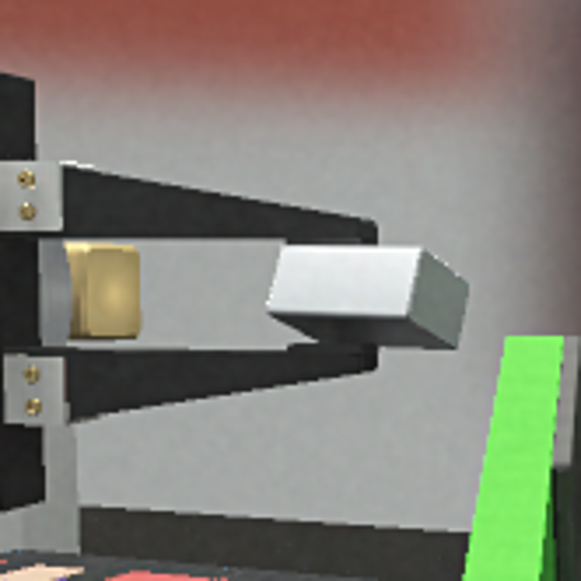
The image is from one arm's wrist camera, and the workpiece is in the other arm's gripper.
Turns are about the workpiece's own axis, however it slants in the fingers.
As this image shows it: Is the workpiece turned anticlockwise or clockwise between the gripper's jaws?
Clockwise
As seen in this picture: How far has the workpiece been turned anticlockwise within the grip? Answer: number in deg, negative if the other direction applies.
-20
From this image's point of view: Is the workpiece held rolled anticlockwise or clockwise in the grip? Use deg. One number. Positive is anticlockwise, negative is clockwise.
-20
